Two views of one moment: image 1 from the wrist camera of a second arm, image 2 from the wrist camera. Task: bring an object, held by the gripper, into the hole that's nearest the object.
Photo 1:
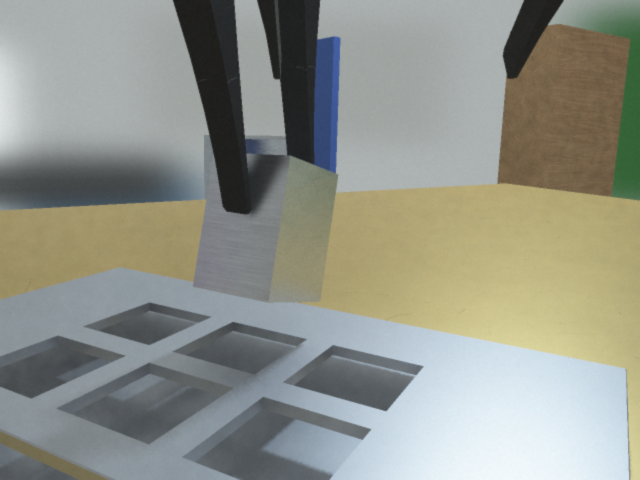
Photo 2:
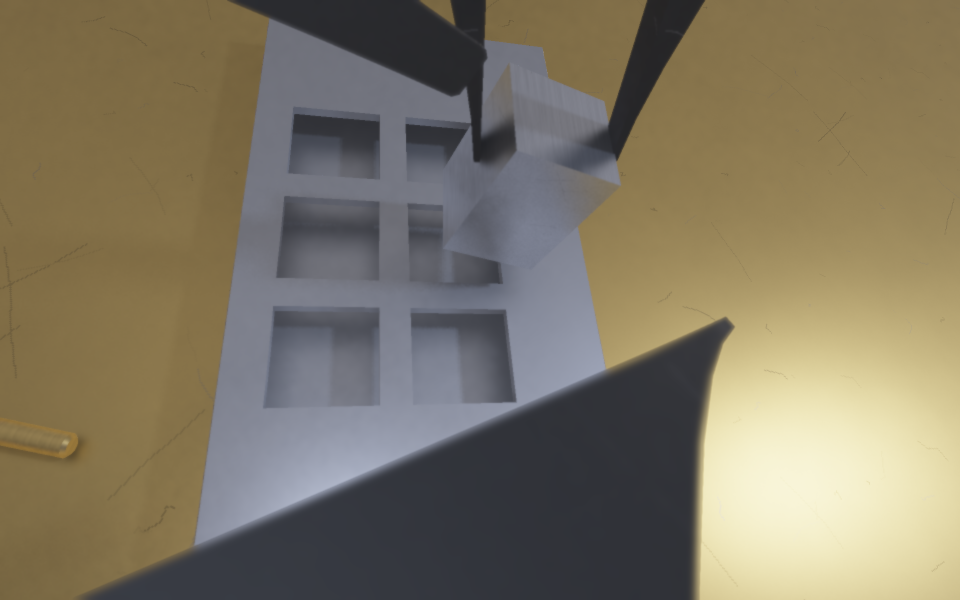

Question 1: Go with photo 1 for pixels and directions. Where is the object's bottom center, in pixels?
[258, 294]

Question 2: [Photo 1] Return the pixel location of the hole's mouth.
[242, 345]

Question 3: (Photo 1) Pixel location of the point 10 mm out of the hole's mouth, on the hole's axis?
[242, 319]

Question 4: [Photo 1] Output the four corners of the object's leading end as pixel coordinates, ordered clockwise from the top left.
[192, 286], [250, 287], [320, 301], [268, 302]

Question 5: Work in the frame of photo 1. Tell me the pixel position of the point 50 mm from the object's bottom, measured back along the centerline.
[277, 166]

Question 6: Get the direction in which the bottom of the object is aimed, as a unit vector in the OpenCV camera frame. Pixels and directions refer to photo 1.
[-0.14, 0.99, -0.05]

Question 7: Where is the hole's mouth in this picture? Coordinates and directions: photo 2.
[454, 242]

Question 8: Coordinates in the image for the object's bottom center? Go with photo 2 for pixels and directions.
[486, 219]

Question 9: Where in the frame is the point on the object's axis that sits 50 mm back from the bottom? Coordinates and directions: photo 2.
[562, 126]

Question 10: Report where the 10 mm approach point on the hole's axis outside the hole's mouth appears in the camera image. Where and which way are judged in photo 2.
[458, 228]

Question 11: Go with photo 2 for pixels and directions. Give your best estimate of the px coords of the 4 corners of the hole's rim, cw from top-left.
[407, 203], [494, 208], [503, 283], [409, 281]

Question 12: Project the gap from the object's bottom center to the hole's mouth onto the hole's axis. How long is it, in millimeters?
17.5 mm

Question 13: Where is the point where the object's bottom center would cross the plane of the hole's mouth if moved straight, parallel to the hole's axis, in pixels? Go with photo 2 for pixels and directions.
[477, 245]

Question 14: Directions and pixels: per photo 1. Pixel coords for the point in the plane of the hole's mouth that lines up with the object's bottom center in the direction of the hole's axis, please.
[258, 337]

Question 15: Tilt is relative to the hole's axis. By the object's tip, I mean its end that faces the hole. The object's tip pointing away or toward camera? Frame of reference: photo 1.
toward

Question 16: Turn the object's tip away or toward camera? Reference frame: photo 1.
away

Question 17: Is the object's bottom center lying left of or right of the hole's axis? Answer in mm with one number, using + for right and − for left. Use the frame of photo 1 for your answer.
5.9

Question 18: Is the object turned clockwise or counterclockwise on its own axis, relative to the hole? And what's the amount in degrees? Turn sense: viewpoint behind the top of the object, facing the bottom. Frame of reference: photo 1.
clockwise, 3 deg

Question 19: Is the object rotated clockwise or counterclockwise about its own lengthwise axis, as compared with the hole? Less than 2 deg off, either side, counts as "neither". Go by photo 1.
clockwise

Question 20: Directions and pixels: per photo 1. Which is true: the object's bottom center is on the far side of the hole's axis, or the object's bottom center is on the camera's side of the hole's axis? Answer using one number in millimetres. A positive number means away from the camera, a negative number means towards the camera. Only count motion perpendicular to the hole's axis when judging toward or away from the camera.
7.2

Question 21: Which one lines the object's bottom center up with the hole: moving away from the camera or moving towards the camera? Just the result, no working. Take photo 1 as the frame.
towards

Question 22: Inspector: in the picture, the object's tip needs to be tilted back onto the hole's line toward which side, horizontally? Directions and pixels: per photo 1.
Right
